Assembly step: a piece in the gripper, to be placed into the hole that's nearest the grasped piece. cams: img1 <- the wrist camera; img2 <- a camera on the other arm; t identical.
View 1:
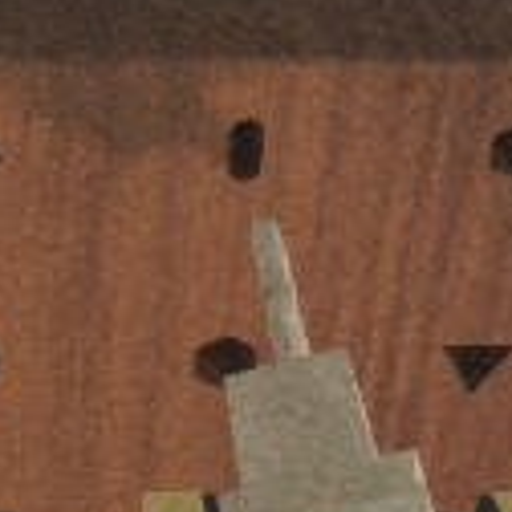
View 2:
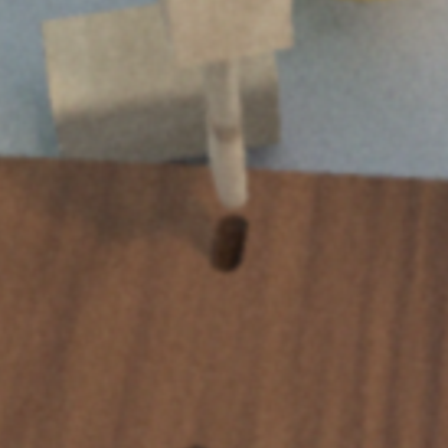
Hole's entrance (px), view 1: (246, 150)
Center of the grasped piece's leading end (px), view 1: (268, 242)
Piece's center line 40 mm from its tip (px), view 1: (321, 488)
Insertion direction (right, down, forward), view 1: [0.00, -0.55, 0.83]
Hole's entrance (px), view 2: (229, 242)
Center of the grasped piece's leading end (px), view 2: (228, 182)
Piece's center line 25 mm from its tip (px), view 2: (216, 38)
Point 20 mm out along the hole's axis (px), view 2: (220, 141)
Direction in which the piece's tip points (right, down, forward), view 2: [0.08, 0.58, 0.81]
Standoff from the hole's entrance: 15.6 mm
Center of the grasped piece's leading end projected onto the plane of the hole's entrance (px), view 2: (235, 260)
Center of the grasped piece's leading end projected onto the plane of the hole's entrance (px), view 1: (253, 168)
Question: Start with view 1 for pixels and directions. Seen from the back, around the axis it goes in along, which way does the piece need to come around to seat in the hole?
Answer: Clockwise
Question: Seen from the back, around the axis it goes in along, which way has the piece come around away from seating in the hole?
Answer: Counterclockwise
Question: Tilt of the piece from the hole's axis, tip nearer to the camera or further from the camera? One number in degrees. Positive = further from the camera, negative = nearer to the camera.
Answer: 0
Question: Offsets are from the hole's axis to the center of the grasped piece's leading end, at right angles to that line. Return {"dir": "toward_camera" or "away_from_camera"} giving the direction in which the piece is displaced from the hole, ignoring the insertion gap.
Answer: {"dir": "away_from_camera"}
